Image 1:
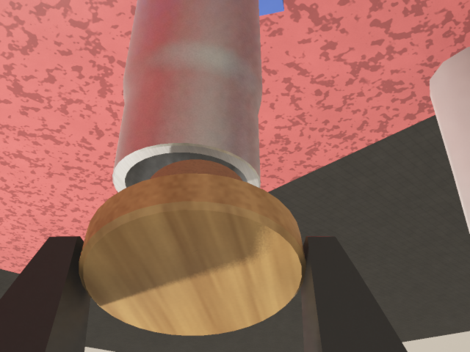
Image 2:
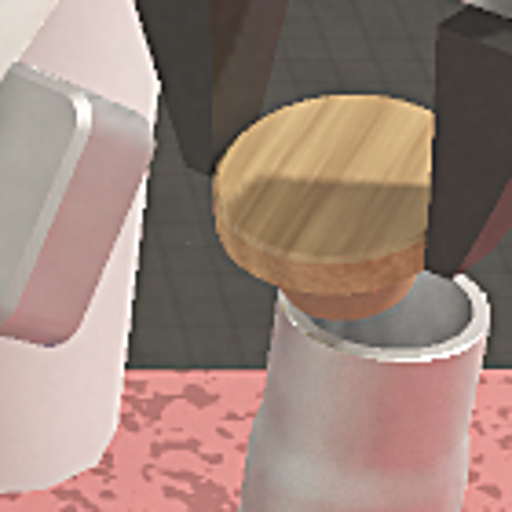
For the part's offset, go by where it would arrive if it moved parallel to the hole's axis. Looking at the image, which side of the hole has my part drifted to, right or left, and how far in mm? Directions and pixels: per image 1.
Right, 2.4 mm

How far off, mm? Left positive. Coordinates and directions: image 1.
-2.4 mm

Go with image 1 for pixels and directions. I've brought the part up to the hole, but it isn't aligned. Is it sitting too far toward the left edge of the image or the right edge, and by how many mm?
The right edge, 2.4 mm

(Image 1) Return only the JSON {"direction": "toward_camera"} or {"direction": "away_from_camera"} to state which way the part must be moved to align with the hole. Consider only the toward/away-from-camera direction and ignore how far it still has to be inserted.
{"direction": "away_from_camera"}

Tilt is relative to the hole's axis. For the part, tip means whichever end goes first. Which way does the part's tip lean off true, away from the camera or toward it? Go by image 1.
Away
